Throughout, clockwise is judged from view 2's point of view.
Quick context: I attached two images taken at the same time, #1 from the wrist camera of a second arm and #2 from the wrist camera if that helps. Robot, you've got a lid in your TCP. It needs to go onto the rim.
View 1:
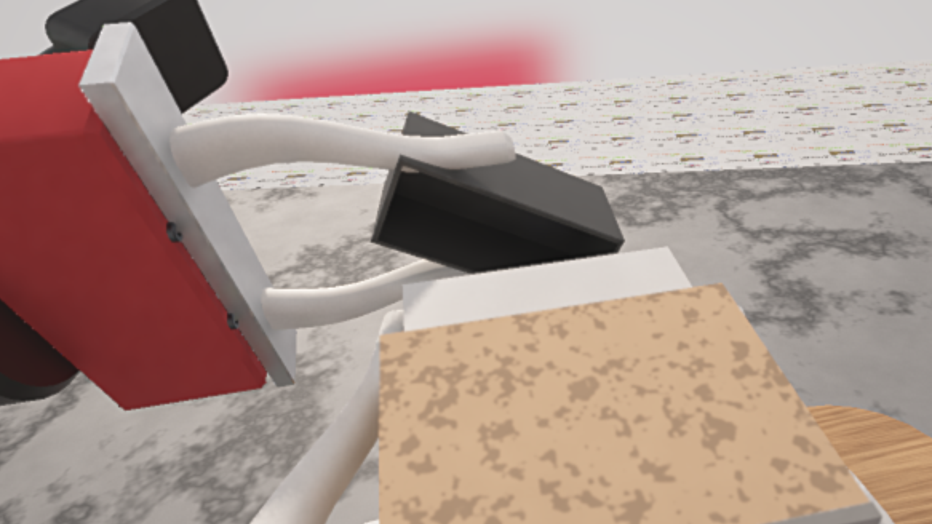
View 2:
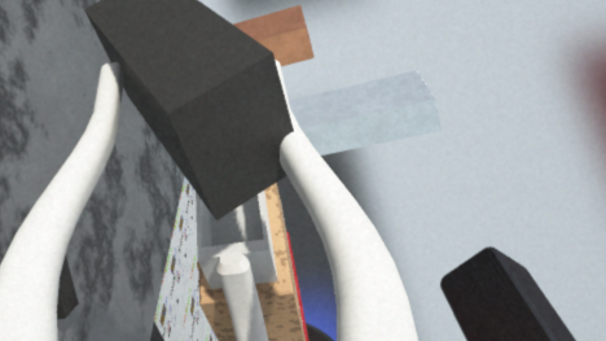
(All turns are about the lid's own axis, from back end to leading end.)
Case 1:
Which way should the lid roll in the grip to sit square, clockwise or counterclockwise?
clockwise
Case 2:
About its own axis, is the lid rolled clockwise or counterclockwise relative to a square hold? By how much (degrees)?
26° counterclockwise
